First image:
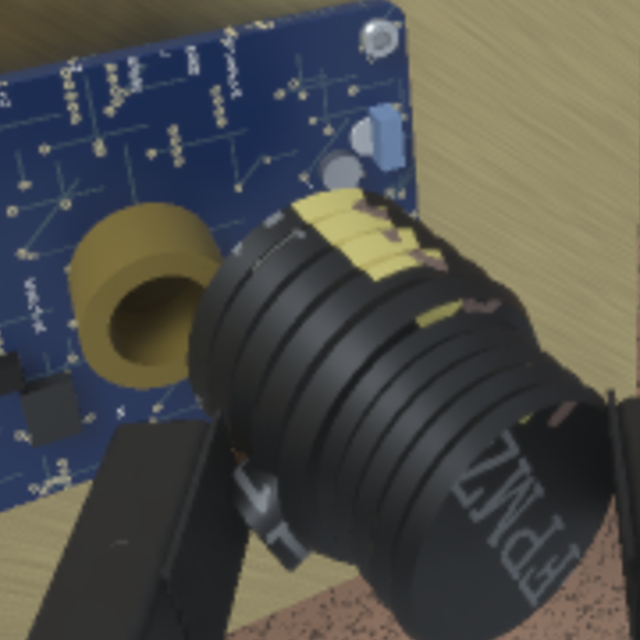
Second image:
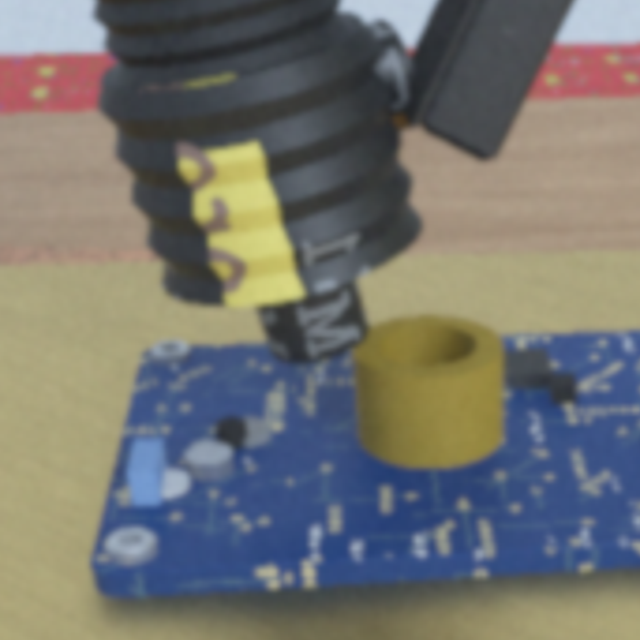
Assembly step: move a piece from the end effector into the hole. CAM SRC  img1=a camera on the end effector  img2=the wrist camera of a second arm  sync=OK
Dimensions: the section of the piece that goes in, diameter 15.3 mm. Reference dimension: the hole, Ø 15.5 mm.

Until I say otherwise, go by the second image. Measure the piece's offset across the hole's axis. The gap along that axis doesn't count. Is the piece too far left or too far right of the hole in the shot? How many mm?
Left, 16 mm

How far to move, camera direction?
7 mm away from the camera.

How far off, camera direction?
7 mm too close to the camera.

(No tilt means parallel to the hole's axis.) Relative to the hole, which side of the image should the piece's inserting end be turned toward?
Left

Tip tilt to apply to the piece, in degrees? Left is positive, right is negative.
+11°
